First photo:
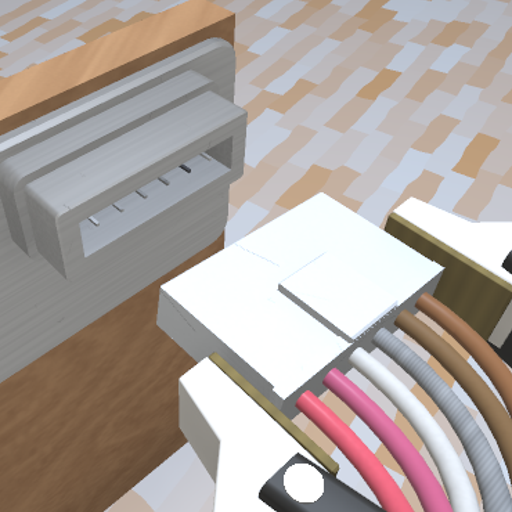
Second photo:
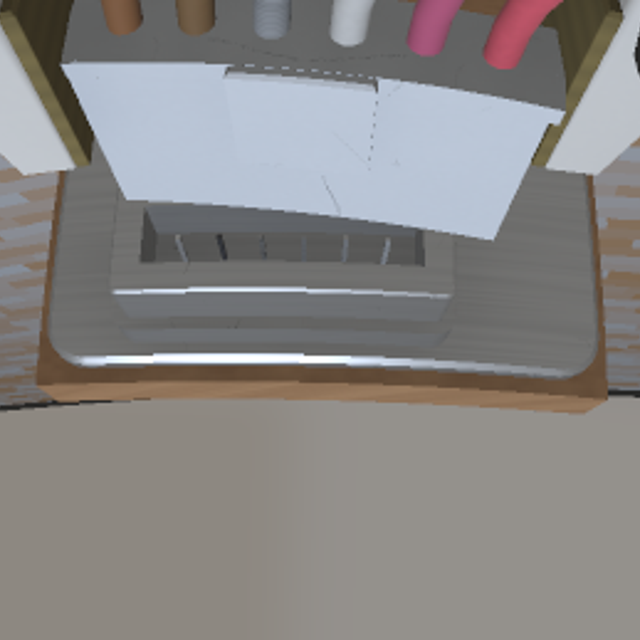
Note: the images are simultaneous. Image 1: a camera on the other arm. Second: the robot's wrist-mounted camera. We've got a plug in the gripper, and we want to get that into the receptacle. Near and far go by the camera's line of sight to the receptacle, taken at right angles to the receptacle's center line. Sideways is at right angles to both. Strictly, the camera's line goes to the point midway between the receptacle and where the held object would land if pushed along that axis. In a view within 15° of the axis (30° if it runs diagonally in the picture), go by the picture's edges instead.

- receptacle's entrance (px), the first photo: (162, 194)
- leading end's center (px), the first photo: (243, 252)
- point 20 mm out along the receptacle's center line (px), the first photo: (232, 245)
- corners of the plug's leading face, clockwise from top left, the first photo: (159, 285), (320, 191), (309, 226), (155, 323)
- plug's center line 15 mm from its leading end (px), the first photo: (313, 305)
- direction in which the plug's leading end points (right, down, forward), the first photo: [-0.65, -0.53, 0.54]
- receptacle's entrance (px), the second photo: (282, 231)
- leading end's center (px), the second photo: (312, 181)
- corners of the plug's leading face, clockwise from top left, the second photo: (143, 137), (497, 175), (492, 241), (126, 201)
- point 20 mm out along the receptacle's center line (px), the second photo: (276, 161)
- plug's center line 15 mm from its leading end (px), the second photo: (311, 99)
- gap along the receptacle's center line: 26.5 mm
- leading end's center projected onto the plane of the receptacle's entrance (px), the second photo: (312, 272)
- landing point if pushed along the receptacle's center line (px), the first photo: (144, 179)
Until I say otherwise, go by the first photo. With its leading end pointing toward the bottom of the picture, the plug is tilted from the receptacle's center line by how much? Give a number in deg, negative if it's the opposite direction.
-1
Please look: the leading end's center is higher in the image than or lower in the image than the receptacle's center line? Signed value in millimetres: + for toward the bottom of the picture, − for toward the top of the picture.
-0.2
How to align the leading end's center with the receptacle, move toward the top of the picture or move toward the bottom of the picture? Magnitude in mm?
0.2 mm down
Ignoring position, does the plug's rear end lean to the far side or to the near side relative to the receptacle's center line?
far side
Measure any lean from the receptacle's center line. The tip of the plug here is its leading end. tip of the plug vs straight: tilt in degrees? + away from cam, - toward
-2°
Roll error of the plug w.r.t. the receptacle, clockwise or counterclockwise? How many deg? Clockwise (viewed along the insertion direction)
7 deg clockwise
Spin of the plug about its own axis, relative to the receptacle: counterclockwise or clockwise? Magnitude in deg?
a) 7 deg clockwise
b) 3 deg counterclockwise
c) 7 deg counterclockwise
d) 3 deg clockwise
a
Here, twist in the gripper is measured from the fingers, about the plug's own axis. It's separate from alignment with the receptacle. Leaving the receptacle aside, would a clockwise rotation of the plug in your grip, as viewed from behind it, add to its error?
Yes
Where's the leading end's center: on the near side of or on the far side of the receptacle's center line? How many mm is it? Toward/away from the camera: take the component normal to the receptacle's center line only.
7.6 mm to the near side
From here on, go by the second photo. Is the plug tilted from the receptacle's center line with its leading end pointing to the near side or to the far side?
near side
